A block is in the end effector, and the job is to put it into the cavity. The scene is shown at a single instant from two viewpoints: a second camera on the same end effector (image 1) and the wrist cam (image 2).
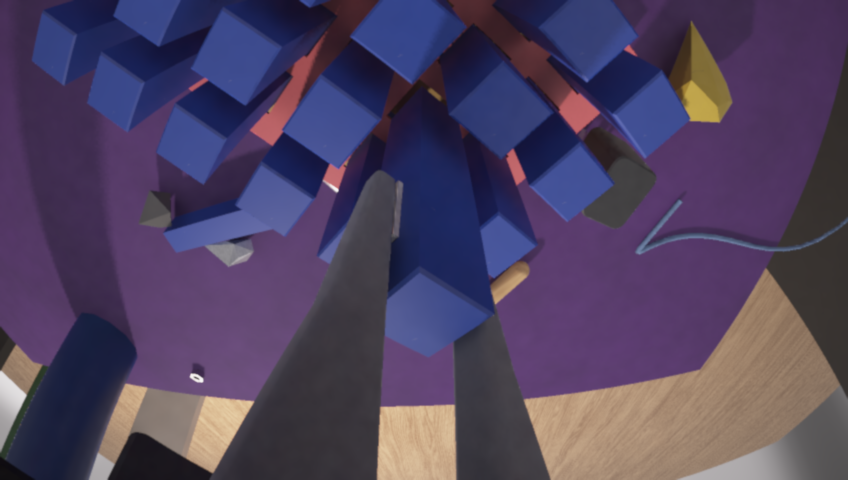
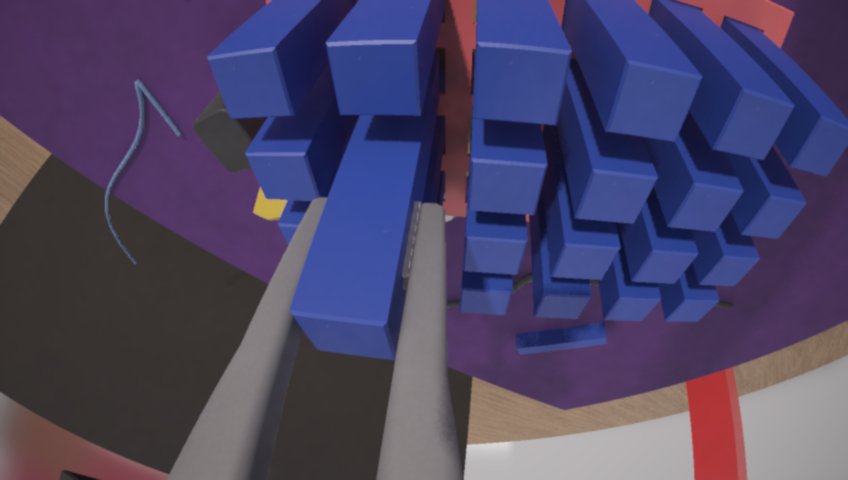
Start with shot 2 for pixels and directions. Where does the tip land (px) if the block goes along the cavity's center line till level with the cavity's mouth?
[415, 72]

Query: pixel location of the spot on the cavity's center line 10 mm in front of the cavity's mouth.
[413, 87]

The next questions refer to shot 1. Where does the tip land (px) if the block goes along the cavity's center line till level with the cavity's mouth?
[424, 114]

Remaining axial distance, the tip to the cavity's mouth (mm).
2 mm

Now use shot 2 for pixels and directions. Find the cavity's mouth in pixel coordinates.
[417, 71]

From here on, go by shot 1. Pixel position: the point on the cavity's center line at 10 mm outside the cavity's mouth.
[421, 124]

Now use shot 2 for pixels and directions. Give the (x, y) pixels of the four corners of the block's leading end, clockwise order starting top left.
[389, 54], [437, 54], [438, 95], [393, 94]

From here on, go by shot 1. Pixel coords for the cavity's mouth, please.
[422, 113]

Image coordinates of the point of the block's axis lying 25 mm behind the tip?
[424, 148]

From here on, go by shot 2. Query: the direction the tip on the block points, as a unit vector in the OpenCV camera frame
[0.12, -0.79, 0.60]

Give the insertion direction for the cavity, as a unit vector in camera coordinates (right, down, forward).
[0.12, -0.79, 0.60]

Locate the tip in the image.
[414, 75]

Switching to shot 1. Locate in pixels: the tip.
[424, 116]

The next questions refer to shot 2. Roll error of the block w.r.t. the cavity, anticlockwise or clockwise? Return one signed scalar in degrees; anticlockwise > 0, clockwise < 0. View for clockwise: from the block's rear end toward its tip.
0

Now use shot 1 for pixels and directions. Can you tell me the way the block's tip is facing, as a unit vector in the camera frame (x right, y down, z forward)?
[0.00, -0.63, 0.78]

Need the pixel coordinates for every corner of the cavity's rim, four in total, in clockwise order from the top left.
[419, 78], [458, 111], [424, 145], [385, 116]
